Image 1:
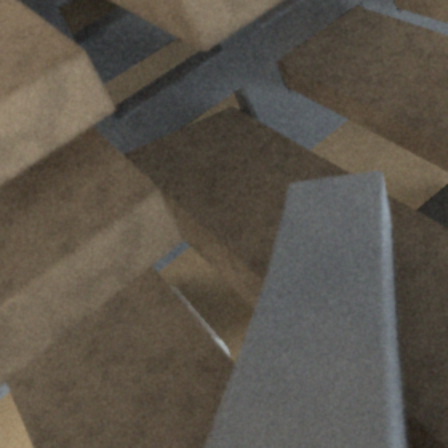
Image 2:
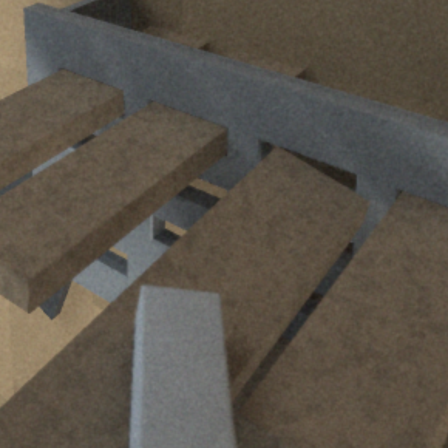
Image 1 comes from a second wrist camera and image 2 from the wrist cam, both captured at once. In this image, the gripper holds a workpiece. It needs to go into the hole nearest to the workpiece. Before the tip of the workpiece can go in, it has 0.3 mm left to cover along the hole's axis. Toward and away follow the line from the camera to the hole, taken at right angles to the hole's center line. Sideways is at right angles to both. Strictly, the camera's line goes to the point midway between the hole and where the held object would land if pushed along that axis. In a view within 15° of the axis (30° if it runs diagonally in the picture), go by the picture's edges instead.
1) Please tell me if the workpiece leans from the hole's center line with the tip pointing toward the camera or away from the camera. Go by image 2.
Toward

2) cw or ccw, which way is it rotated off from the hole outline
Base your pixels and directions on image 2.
cw

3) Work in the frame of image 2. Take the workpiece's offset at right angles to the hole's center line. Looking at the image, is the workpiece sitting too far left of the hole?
No

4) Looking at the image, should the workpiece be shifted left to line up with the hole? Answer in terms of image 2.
Yes
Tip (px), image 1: [183, 144]
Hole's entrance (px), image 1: [199, 138]
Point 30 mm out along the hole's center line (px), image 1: [286, 203]
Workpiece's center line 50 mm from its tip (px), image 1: [343, 263]
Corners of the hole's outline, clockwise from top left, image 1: [139, 160], [241, 88], [254, 117], [155, 190]
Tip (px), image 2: [318, 184]
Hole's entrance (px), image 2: [305, 173]
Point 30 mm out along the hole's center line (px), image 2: [228, 250]
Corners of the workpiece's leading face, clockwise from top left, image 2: [277, 145], [370, 200], [362, 224], [271, 168]
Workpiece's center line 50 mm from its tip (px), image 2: [174, 345]
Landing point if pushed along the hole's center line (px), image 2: [319, 183]
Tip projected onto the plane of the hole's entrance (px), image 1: [182, 144]

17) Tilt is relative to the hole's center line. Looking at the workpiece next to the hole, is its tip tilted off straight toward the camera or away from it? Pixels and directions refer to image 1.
Its tip is tilted off away from the camera.

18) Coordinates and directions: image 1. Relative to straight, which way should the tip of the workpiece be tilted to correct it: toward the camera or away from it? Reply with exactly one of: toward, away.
toward
